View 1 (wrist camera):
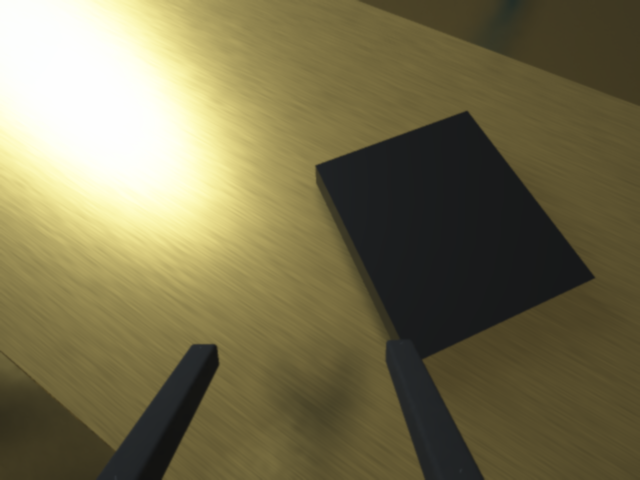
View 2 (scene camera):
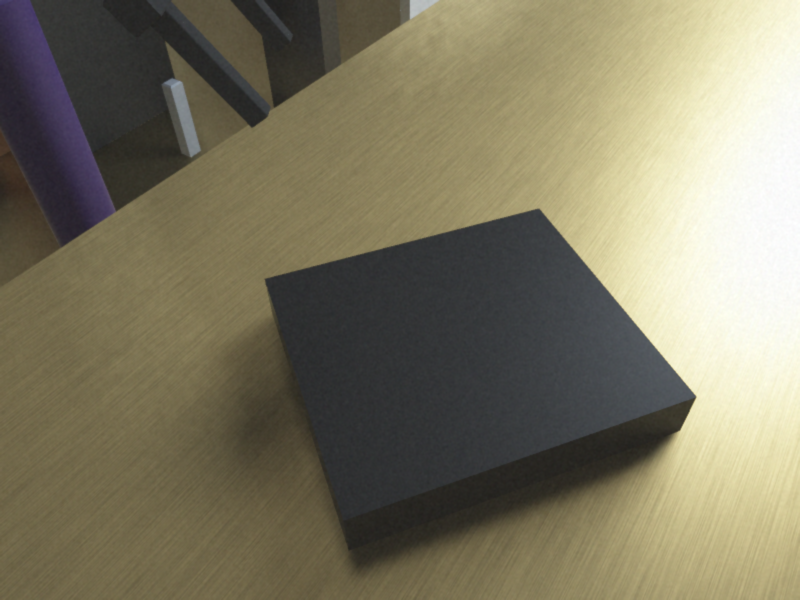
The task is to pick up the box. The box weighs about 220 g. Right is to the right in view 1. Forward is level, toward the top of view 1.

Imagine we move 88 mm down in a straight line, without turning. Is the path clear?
Yes.
